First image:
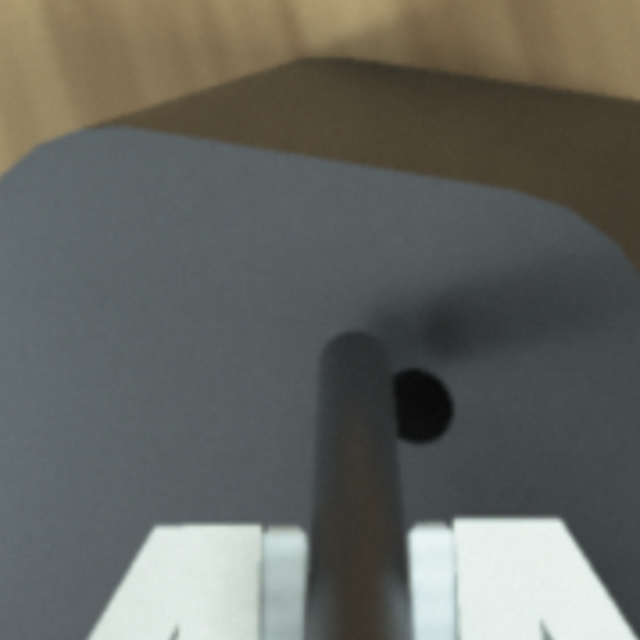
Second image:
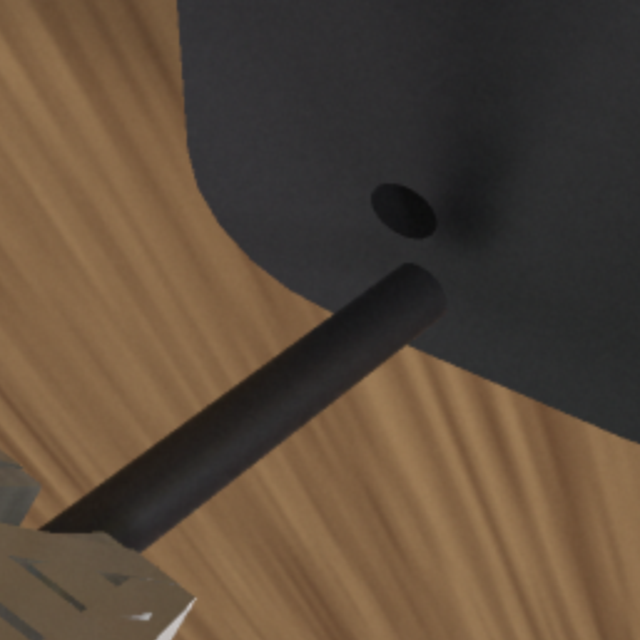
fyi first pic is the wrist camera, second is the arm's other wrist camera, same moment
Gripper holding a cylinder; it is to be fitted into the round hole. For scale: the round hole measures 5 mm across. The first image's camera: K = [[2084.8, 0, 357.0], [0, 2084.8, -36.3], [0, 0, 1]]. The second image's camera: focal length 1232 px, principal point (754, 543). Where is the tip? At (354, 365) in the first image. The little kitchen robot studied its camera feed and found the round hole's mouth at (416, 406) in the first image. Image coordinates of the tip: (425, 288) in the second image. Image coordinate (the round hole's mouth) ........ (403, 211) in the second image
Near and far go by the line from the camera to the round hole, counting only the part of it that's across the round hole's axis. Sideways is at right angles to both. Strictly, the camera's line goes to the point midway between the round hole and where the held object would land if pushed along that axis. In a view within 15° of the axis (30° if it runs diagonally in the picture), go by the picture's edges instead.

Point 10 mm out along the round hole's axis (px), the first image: (368, 451)
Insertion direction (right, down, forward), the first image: [0.31, -0.06, 0.95]
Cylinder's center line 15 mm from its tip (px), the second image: (270, 405)
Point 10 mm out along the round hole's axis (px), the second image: (343, 306)
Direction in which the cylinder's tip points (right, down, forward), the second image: [0.53, -0.63, 0.56]
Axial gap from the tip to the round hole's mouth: 3 mm
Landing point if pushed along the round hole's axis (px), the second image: (443, 258)
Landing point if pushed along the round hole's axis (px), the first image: (371, 352)
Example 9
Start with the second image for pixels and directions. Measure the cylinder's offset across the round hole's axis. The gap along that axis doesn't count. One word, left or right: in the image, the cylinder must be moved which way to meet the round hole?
left
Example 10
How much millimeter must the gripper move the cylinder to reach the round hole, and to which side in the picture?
4 mm to the left
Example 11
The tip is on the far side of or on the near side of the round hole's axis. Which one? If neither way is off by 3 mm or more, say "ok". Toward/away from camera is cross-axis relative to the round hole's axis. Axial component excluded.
ok
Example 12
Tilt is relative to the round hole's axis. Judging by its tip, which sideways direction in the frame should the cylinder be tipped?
Left
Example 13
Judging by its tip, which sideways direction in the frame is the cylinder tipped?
Right
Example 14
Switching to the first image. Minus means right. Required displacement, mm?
-3 mm
